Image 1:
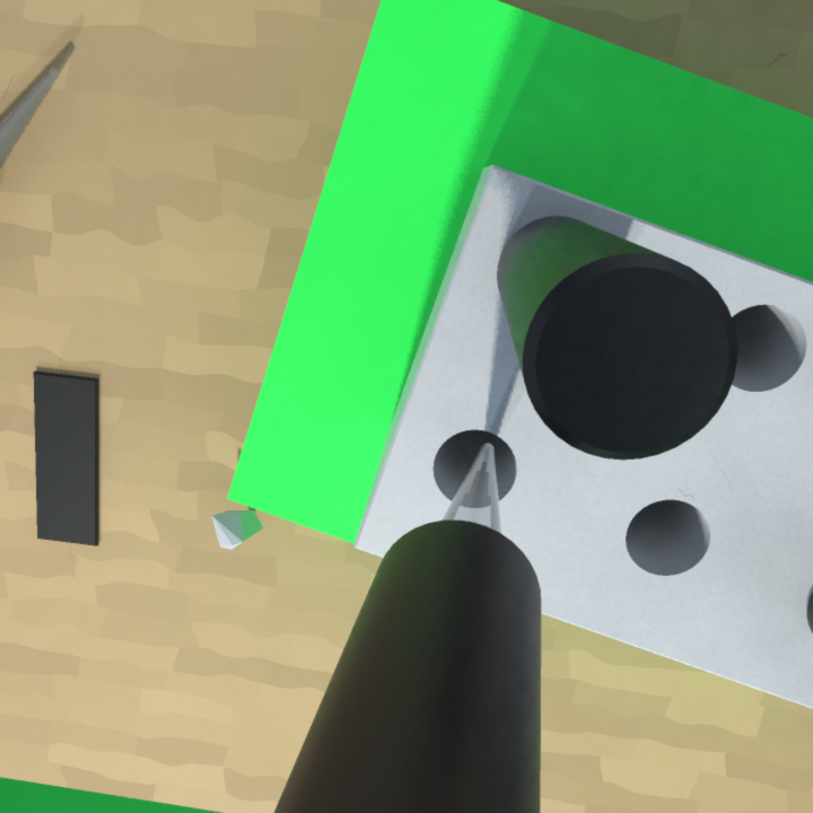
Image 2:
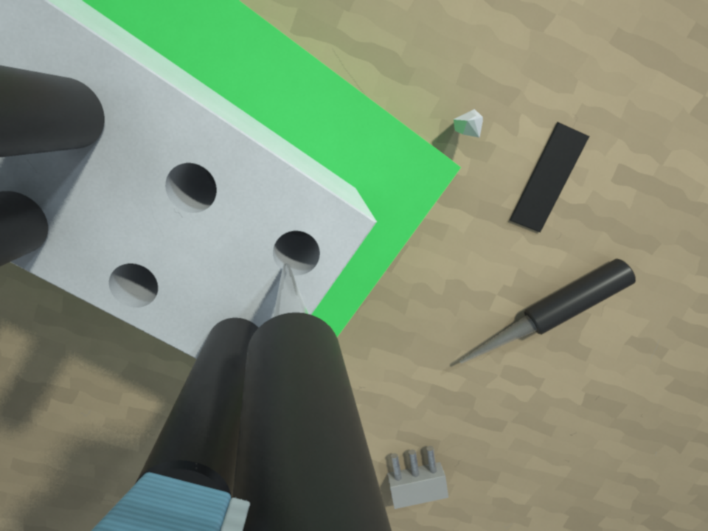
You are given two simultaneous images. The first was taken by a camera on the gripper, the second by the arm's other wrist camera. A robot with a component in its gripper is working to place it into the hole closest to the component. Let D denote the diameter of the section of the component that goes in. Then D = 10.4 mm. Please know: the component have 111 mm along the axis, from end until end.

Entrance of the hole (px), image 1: (474, 469)
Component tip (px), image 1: (487, 449)
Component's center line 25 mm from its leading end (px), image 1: (475, 507)
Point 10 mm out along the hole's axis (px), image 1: (475, 491)
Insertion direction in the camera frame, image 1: [0.07, -0.27, 0.96]
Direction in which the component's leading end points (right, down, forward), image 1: [0.16, -0.26, 0.95]
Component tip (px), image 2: (286, 266)
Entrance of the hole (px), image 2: (296, 253)
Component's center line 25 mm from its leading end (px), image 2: (289, 301)
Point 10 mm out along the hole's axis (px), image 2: (295, 263)
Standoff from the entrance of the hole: 1.7 mm
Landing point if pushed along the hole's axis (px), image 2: (286, 264)
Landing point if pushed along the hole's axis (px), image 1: (487, 445)
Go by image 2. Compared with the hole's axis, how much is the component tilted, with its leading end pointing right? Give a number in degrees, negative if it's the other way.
-5
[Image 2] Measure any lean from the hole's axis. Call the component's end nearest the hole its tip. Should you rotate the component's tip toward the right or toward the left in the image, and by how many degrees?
Toward the right, 5°
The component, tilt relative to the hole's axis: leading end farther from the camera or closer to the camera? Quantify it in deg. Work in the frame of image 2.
1° closer
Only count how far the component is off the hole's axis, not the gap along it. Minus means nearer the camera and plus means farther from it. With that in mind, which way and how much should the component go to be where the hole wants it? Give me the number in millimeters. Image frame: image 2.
-4.0 mm
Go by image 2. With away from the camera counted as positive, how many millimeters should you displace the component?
-4.0 mm
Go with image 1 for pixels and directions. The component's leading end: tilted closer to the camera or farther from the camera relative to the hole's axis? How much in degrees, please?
1° farther
